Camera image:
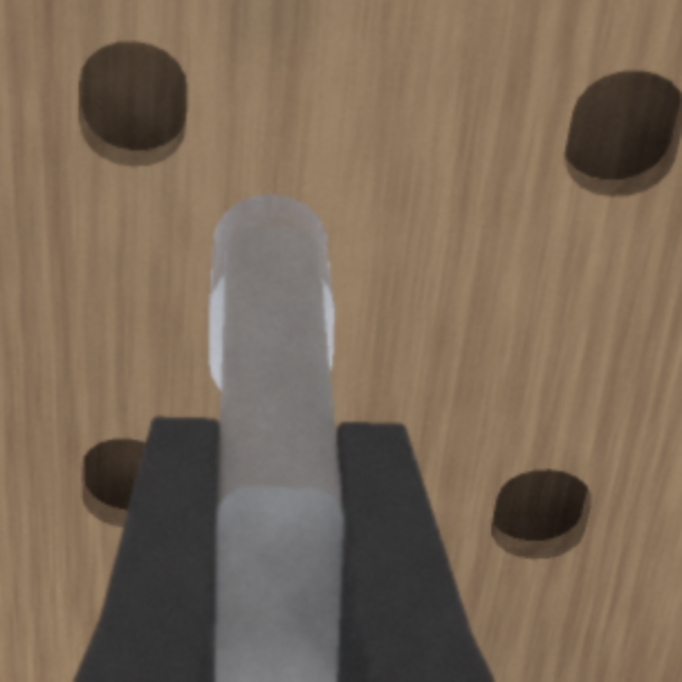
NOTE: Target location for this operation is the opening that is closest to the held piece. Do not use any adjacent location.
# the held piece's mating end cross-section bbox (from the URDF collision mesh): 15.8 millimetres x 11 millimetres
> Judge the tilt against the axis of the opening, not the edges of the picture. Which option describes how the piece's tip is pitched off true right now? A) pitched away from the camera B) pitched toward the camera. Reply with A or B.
A

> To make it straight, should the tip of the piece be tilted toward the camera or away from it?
The tip should be tilted 13.8° toward the camera.

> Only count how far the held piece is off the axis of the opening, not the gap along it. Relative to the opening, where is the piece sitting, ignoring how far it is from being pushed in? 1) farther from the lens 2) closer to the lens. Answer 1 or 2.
1
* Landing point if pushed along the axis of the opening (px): (273, 141)
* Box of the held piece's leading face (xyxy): [215, 195, 323, 332]

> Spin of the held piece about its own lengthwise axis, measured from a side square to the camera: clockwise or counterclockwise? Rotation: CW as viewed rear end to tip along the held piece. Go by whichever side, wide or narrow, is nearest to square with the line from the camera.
Clockwise
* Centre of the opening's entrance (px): (132, 105)
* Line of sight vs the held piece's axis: 26.9°
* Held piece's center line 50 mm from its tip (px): (277, 594)

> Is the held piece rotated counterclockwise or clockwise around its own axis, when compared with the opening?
Counterclockwise

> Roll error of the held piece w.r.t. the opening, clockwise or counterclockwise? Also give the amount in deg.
Counterclockwise, 2.2°
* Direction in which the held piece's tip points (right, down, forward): [0.06, -0.35, 0.93]
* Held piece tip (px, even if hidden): (269, 265)
